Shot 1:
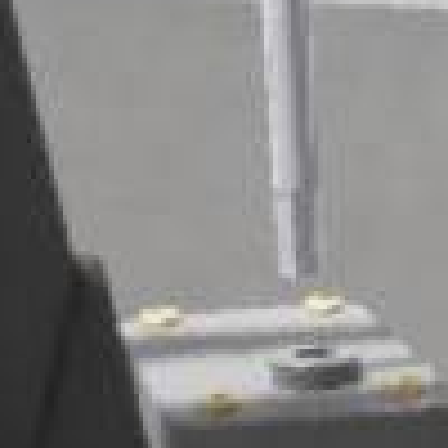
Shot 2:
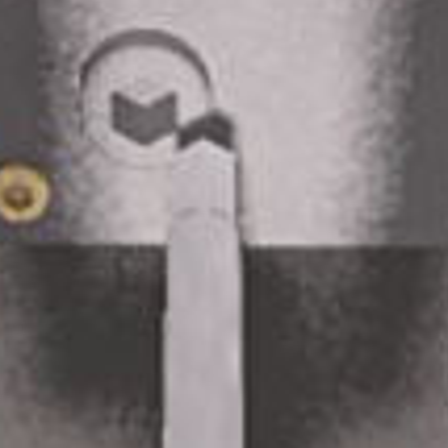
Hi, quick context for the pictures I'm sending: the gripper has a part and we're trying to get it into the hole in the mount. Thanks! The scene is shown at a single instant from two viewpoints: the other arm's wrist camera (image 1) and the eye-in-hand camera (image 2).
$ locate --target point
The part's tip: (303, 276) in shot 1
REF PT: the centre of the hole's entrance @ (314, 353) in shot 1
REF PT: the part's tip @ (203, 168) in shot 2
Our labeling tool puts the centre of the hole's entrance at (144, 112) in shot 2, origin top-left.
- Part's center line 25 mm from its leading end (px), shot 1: (289, 49)
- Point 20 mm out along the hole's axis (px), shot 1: (303, 172)
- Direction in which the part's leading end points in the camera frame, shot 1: [0.01, 0.95, 0.30]
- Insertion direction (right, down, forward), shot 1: [0.02, 0.96, 0.29]
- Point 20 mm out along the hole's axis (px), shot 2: (144, 259)
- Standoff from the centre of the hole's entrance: 7.9 mm
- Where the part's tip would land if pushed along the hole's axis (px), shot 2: (202, 112)
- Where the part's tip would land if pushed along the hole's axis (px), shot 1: (307, 346)

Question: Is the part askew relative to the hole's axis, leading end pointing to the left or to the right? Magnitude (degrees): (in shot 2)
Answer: Right, 1 degree

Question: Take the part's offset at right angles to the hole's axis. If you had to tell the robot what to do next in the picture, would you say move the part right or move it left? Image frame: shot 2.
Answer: I'd say move it left.

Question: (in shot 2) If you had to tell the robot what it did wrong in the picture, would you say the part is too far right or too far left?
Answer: I'd say it's too far right.

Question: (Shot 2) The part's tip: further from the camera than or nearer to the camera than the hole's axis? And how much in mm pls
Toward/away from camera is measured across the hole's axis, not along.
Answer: Further, 0.1 mm
